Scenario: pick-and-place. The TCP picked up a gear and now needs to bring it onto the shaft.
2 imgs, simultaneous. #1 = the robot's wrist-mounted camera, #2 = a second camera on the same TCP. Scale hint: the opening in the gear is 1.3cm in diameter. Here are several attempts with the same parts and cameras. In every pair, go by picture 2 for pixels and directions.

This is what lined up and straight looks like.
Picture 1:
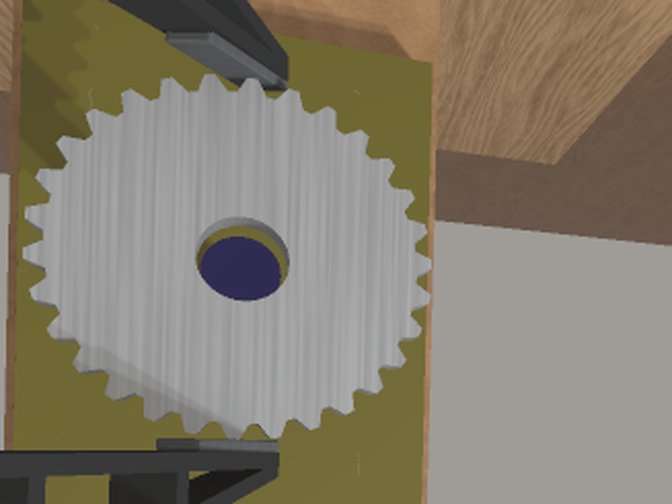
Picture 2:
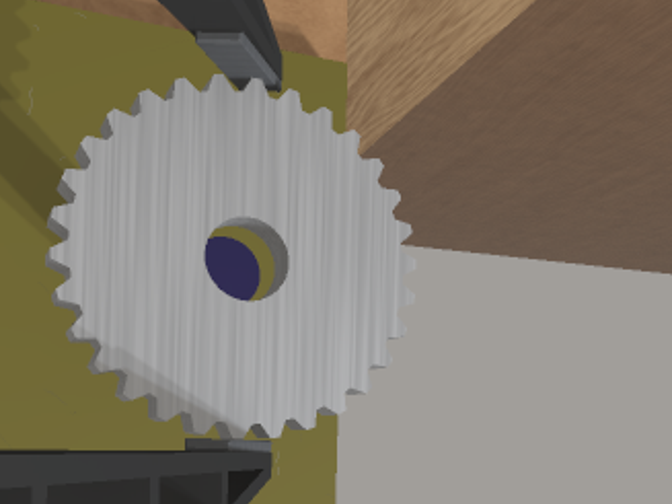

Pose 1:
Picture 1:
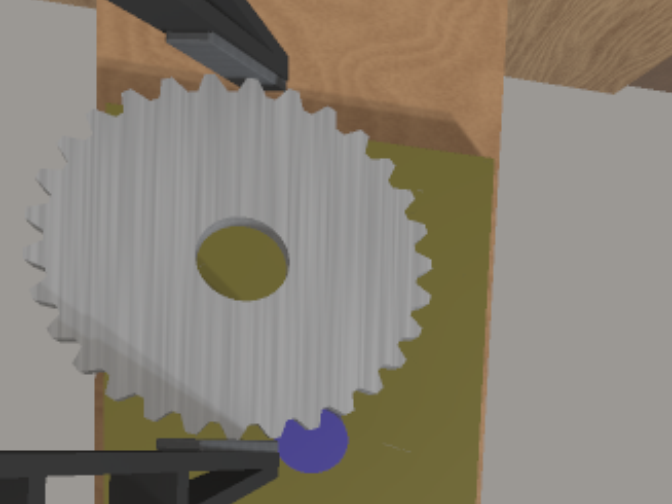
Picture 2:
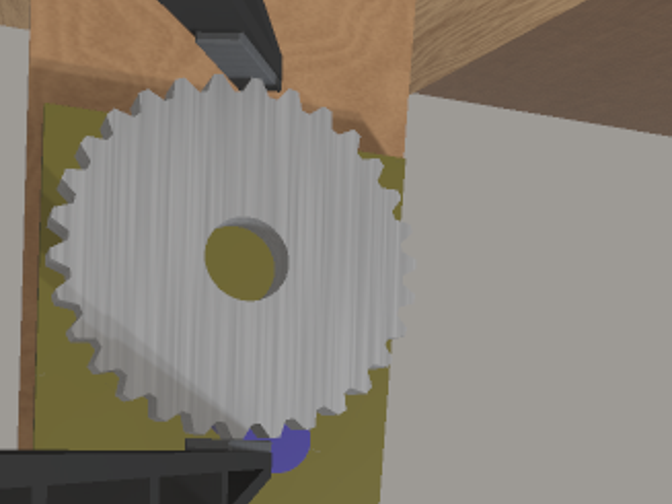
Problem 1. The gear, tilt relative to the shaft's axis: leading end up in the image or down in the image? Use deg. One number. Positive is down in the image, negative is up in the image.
8
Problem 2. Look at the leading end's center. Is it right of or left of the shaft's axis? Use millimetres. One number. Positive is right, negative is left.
-8.2
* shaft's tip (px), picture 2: (277, 440)
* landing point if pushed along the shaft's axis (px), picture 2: (221, 265)

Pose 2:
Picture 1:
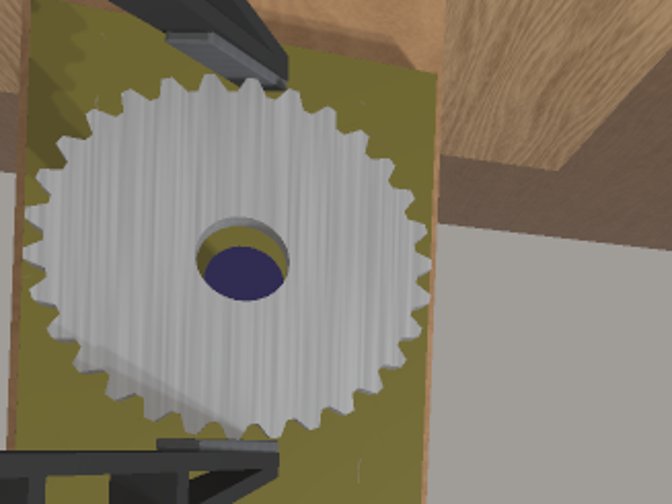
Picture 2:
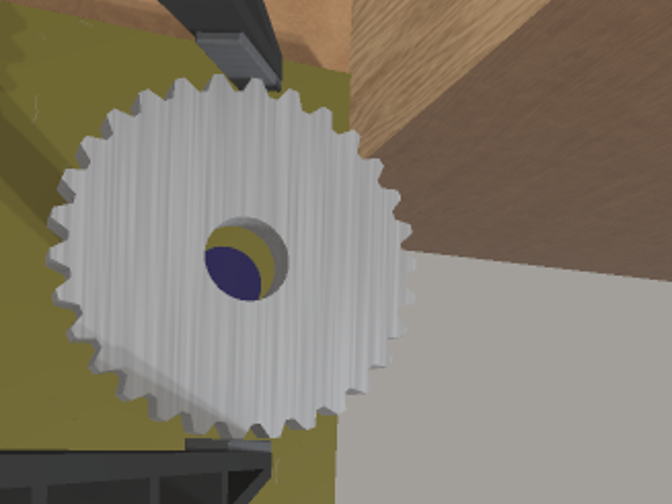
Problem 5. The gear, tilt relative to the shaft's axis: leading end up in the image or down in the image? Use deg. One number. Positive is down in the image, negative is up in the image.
0
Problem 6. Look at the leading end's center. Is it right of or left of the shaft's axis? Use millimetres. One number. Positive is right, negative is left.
-0.5
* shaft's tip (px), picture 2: (225, 282)
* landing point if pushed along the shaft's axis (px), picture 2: (222, 273)

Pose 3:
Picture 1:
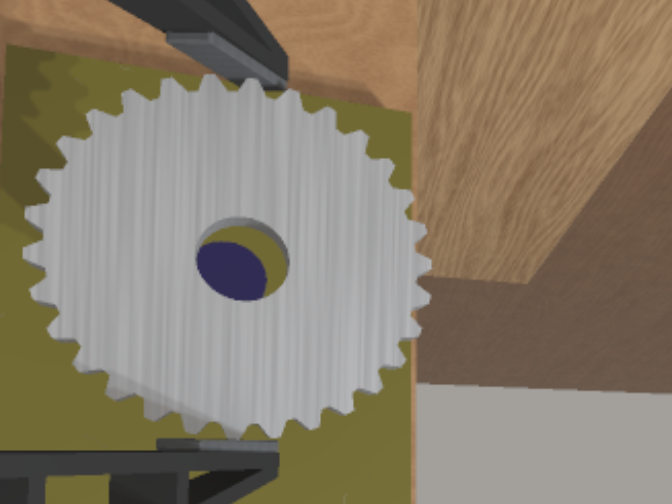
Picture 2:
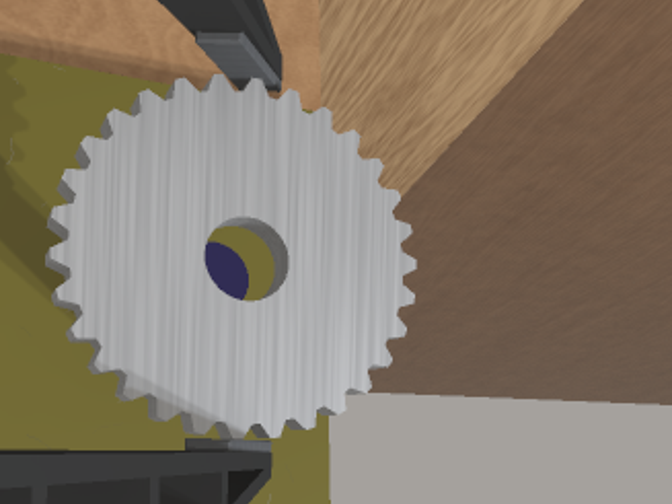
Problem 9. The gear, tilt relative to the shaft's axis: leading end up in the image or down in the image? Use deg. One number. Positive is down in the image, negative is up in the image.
-8
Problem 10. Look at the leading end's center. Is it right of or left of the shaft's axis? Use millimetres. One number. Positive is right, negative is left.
2.1
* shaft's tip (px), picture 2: (212, 276)
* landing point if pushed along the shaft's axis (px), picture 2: (225, 276)
